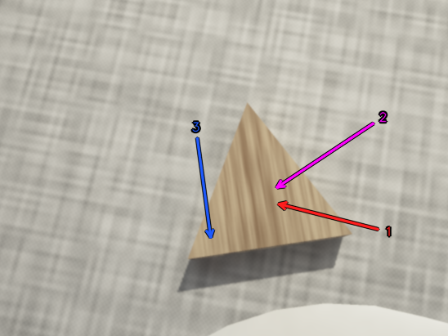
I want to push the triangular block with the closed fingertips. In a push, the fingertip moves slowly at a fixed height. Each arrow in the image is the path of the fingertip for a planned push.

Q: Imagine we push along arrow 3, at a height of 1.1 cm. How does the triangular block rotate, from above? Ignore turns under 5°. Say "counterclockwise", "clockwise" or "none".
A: counterclockwise

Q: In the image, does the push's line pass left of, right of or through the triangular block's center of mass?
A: Left of it

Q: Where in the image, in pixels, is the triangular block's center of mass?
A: (261, 199)

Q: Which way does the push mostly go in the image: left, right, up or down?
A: down

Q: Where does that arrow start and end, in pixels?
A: From (197, 138) to (210, 236)
